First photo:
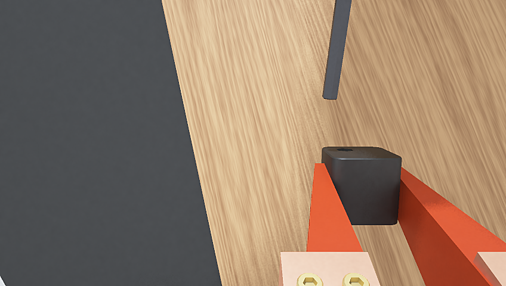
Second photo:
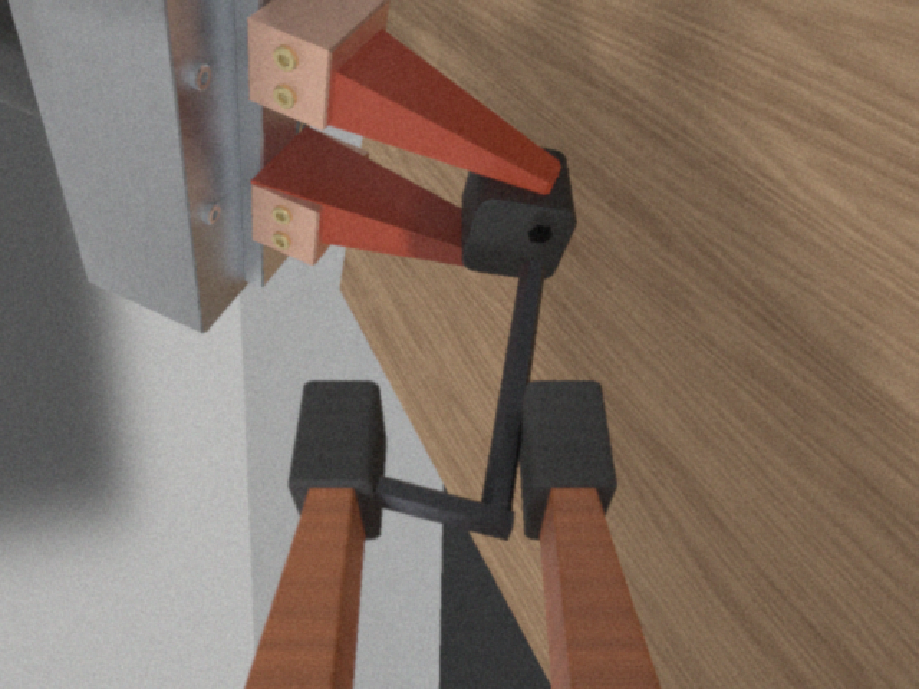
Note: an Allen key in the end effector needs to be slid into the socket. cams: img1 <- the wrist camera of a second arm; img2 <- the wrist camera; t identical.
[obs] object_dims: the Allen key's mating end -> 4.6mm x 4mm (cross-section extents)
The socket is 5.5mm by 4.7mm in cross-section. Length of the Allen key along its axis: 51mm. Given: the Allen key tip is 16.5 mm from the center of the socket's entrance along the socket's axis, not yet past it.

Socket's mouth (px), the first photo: (344, 149)
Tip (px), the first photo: (329, 98)
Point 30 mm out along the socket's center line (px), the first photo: (348, 54)
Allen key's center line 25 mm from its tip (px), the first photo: (342, 9)
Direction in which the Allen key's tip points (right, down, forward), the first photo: [-0.07, 0.94, 0.32]
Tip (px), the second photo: (533, 267)
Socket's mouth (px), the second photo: (540, 234)
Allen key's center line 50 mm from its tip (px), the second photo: (492, 530)
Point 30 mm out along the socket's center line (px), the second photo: (553, 351)
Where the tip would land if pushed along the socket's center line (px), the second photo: (527, 206)
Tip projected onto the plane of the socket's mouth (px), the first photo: (327, 152)
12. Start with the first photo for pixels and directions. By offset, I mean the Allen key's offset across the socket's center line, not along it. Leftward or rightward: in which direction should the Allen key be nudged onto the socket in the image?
Rightward
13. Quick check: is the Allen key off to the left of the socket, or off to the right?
It's off to the left.
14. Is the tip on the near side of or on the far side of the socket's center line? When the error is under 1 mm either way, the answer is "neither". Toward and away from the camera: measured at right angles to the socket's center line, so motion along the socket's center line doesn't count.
Near side
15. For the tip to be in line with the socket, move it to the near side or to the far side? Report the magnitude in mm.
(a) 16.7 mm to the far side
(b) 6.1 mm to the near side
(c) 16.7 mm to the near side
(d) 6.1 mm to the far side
d
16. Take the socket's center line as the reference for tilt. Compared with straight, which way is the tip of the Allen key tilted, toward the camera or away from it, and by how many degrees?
Away from the camera, 9°
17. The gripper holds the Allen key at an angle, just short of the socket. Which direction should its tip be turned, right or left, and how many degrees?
Right, 6 degrees
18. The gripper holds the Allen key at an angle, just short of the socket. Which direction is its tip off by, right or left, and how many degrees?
Left, 6 degrees
